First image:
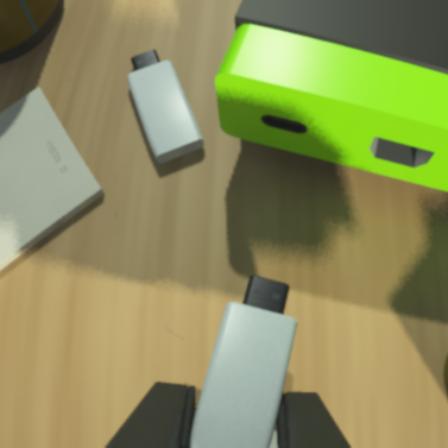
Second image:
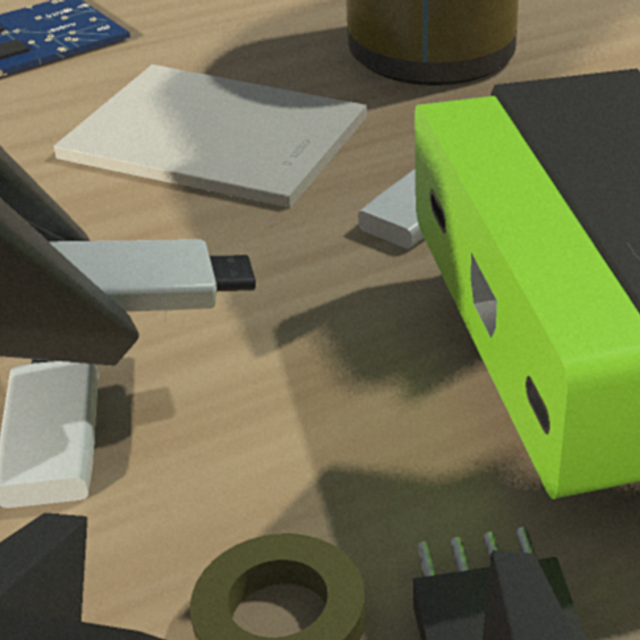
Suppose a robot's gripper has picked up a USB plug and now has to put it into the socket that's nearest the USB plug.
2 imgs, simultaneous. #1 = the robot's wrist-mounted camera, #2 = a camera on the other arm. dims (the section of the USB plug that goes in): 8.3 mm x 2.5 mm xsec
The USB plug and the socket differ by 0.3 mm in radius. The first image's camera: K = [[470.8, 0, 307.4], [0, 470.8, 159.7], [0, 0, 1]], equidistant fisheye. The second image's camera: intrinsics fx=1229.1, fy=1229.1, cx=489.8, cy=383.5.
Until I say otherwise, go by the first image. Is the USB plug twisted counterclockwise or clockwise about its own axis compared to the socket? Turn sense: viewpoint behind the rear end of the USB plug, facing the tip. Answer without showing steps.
clockwise

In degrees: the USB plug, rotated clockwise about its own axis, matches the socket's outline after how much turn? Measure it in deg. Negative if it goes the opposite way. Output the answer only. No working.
-3

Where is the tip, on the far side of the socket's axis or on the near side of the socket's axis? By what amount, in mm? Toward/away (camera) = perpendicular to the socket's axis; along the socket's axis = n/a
far side, 2.7 mm

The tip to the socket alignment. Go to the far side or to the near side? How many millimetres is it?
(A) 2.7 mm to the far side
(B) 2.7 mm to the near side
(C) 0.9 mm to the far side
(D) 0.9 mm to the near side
B

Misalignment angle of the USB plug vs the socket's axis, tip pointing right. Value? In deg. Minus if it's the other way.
0

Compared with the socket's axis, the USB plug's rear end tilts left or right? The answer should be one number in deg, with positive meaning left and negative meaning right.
0

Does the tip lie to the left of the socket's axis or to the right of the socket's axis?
right

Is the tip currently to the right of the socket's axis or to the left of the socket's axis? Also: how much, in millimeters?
right, 6.1 mm

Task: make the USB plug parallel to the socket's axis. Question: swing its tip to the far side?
no
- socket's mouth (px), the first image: (284, 124)
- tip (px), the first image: (270, 281)
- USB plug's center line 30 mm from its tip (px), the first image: (233, 427)
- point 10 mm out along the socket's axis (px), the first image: (272, 162)
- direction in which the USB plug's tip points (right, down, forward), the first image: [0.19, -0.78, 0.60]
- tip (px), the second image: (251, 272)
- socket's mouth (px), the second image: (437, 211)
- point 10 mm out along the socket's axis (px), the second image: (382, 218)
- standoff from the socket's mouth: 34.1 mm
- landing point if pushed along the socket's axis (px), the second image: (447, 243)
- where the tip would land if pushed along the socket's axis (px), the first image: (308, 137)

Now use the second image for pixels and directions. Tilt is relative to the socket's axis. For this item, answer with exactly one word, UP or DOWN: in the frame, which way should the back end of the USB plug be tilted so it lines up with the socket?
DOWN

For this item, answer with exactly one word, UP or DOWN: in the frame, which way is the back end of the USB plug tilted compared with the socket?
UP
